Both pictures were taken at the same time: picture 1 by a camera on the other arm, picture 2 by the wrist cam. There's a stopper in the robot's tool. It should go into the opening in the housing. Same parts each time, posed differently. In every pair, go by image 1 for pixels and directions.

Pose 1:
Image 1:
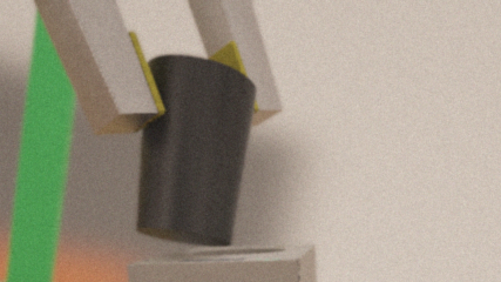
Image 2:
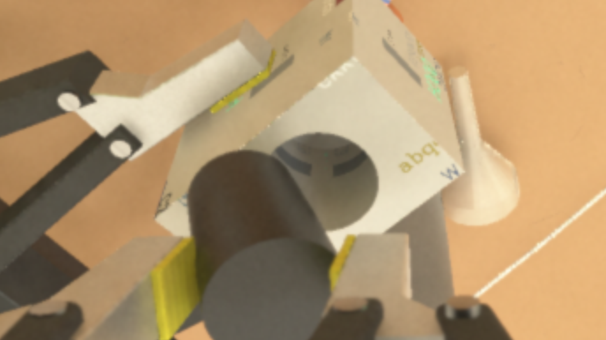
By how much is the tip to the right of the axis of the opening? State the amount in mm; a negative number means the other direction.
-12.4

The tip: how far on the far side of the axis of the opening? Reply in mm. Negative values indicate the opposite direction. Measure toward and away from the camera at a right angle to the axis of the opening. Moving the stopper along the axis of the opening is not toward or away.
-9.3

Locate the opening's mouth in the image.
(238, 251)

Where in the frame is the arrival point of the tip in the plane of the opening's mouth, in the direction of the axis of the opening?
(186, 256)

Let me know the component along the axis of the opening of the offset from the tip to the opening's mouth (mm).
4.3 mm

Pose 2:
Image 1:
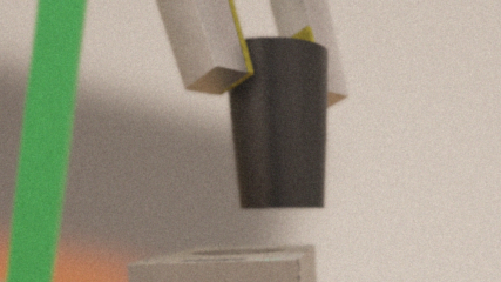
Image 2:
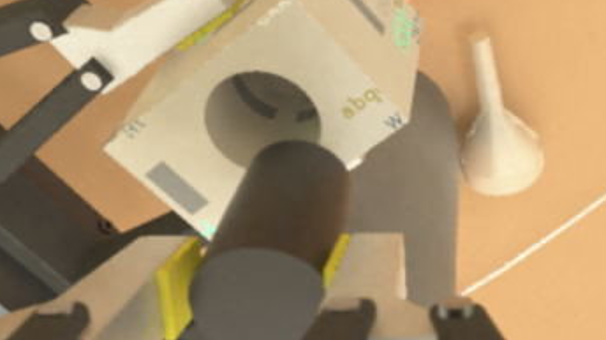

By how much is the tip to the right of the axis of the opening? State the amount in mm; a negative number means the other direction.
12.0

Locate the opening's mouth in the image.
(238, 251)

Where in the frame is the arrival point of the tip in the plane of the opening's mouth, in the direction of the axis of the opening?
(285, 249)

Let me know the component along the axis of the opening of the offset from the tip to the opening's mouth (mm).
10.6 mm

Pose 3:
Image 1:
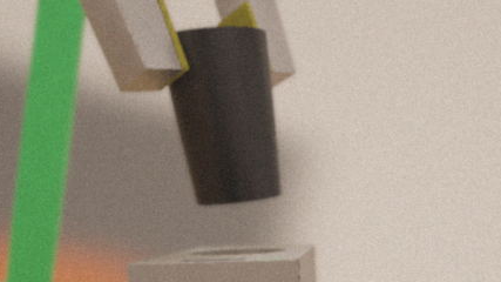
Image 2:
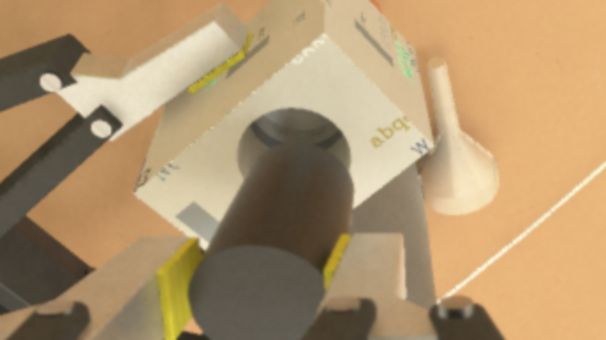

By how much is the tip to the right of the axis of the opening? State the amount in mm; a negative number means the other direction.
1.4

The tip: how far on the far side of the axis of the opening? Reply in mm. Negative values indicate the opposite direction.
1.4

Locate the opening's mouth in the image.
(238, 251)

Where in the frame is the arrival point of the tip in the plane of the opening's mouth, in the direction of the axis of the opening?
(243, 251)

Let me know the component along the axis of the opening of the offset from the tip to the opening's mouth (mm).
13.2 mm

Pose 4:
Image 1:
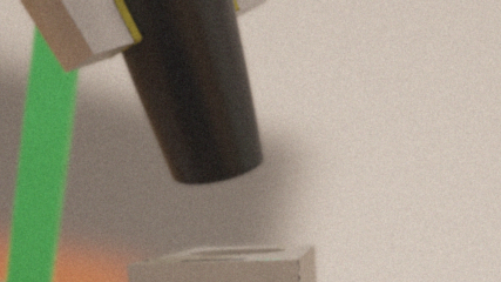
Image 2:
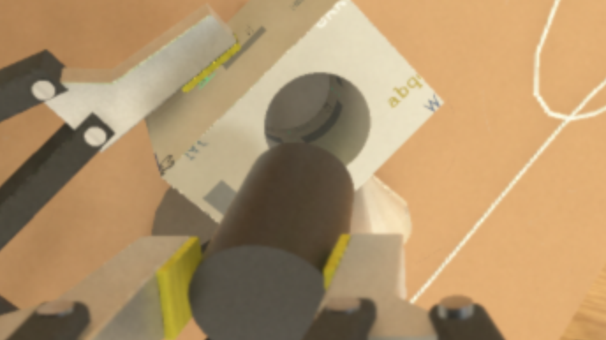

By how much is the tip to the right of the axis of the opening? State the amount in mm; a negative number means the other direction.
-3.1

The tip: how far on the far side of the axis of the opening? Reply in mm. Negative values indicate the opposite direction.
-10.5

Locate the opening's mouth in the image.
(238, 251)

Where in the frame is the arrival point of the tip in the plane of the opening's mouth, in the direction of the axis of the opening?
(225, 254)

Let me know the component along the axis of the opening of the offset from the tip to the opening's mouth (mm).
20.6 mm
